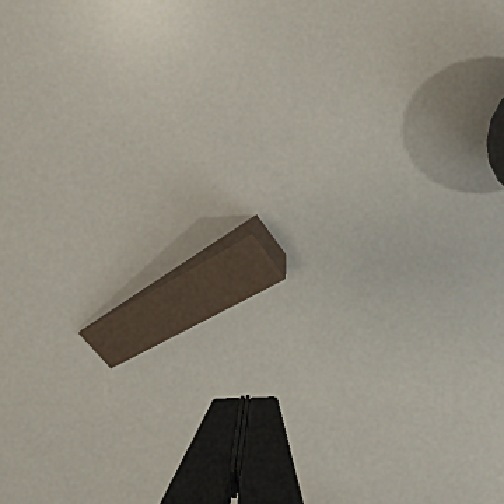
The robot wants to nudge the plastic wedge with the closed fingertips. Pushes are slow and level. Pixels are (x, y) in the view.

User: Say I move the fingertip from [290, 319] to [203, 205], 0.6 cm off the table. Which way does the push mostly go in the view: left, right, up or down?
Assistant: up

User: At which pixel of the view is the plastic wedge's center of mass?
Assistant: [202, 286]

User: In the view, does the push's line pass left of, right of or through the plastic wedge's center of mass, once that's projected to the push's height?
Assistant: Right of it

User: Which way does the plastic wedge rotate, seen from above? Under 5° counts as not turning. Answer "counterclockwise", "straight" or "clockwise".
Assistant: counterclockwise
